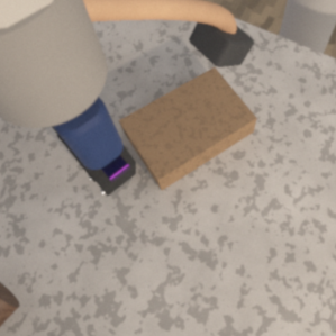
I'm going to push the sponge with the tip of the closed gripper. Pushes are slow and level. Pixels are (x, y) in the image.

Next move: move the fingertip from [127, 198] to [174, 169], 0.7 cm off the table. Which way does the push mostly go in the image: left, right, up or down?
right

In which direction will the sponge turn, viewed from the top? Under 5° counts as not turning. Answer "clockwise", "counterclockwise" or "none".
counterclockwise
